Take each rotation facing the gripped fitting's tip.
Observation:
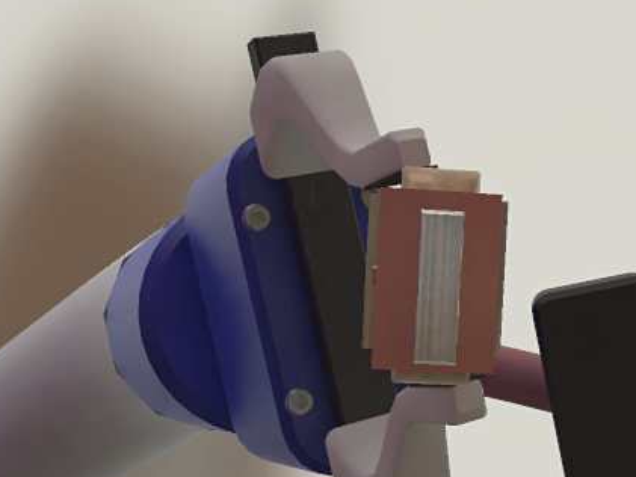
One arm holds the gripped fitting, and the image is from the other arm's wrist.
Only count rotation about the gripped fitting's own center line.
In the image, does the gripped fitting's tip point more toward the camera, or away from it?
toward
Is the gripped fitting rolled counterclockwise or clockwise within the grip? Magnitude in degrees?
16 degrees clockwise
